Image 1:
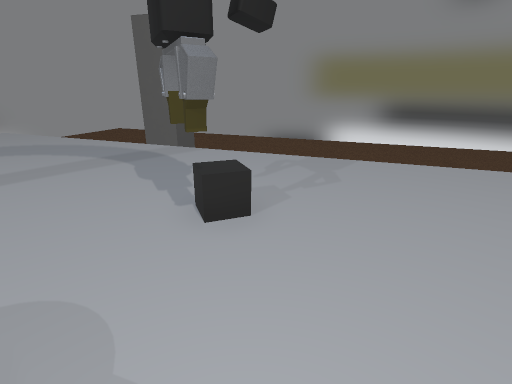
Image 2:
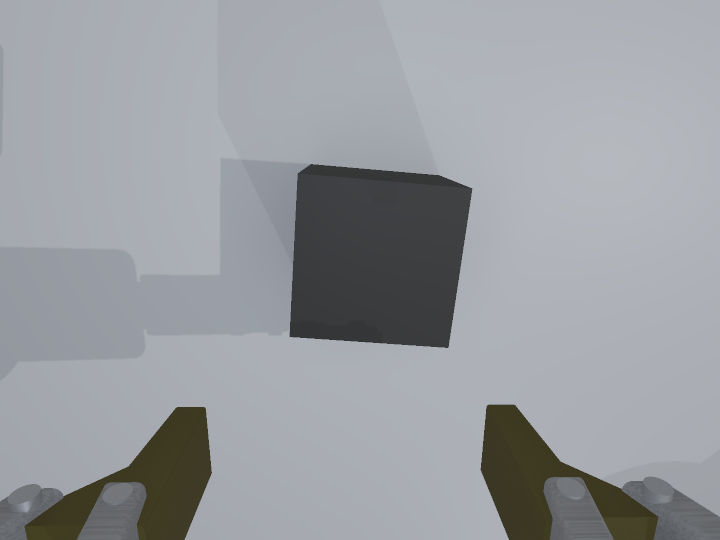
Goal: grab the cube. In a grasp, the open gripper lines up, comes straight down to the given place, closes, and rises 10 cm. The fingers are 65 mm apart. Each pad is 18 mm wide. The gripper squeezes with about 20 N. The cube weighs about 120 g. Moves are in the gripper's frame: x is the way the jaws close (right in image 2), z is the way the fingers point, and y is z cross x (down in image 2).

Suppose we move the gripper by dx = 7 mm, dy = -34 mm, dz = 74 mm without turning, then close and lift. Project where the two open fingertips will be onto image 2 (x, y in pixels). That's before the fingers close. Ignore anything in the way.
[278, 235] and [454, 235]

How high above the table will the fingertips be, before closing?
19 mm

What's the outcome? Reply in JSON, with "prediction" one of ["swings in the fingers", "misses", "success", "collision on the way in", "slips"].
{"prediction": "success"}

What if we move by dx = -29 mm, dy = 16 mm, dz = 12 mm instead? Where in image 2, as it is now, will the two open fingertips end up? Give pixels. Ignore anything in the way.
[115, 466] and [359, 463]

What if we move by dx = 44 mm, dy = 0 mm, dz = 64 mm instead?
[378, 332] and [552, 331]

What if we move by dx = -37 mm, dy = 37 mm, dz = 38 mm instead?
[139, 466] and [334, 463]

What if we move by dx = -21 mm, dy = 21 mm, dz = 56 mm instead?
[199, 395] and [378, 394]

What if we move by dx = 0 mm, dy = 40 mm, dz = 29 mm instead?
[244, 494] and [448, 491]

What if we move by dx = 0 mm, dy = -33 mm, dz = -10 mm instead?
[180, 330] and [511, 328]
